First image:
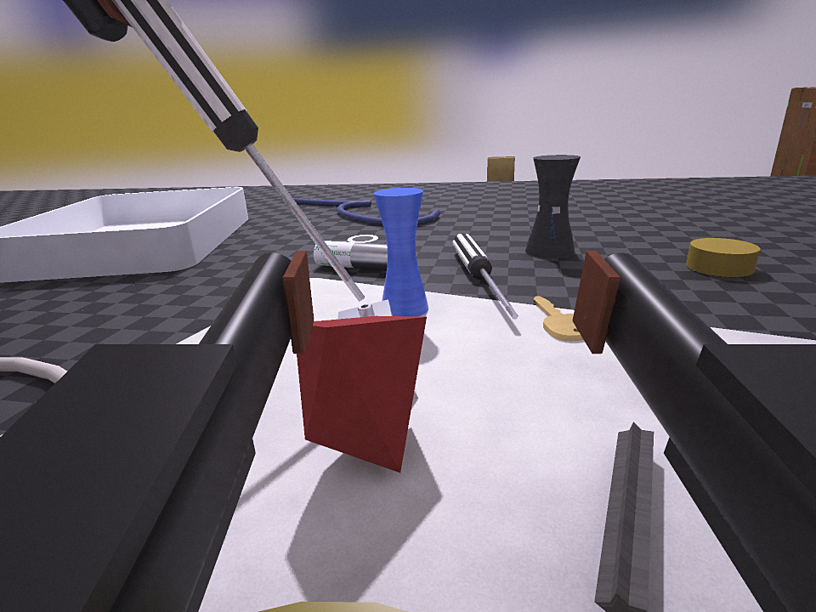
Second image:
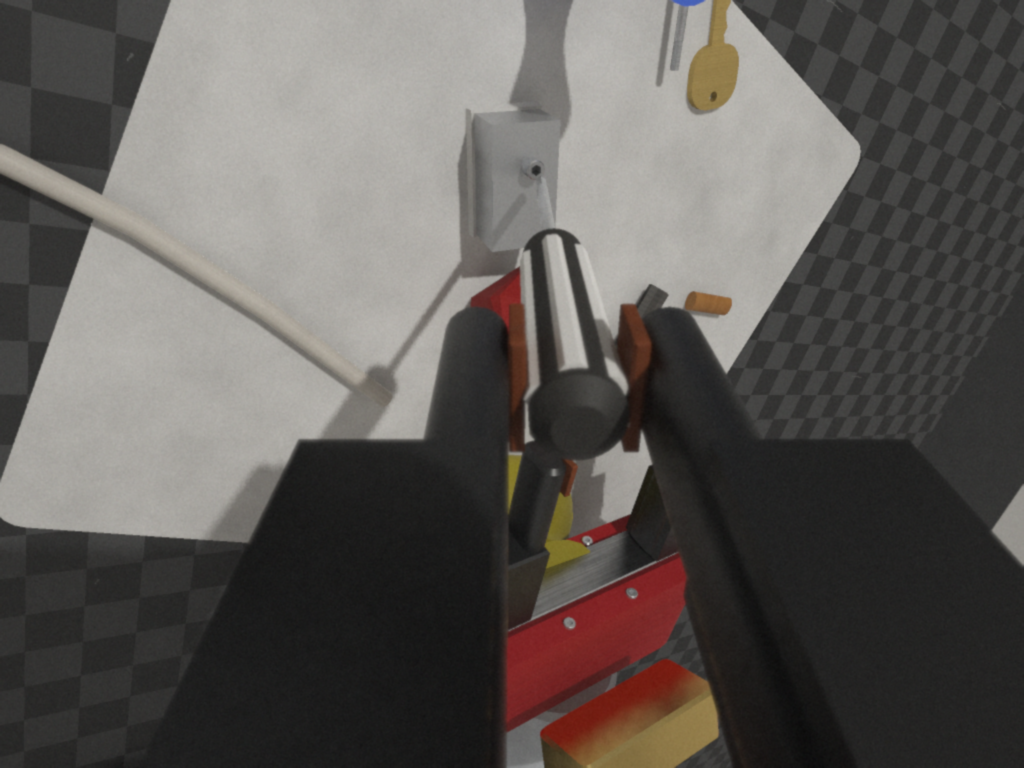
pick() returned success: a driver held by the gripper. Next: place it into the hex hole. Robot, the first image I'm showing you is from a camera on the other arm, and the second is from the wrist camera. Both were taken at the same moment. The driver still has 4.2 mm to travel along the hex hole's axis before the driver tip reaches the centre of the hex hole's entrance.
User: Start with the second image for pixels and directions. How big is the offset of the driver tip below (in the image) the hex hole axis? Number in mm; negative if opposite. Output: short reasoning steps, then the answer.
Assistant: Tip at [540, 181], hex hole at [536, 170]
Gap along the axis ≈ 4.2 mm
Pushed straight in, it lands at [535, 177]
Its miss has a component of 7.4 px toward the bottom of the picture
Scale that way ≈ 3.12 px/mm
Offset = 7.4 / 3.12 = 2.4 mm
Answer: 2.4
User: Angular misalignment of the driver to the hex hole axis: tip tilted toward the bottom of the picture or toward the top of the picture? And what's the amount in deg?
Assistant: Down, 4°
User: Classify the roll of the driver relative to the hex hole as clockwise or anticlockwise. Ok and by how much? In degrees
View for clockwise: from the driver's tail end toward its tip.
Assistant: 0°
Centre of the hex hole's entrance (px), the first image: [364, 306]
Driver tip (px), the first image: [362, 299]
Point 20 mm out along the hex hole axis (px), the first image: [352, 262]
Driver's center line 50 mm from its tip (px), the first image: [286, 196]
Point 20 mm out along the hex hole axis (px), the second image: [561, 188]
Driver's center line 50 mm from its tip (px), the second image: [547, 226]
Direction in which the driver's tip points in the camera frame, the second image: [0.00, -0.49, 0.87]
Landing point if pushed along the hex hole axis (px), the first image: [364, 308]
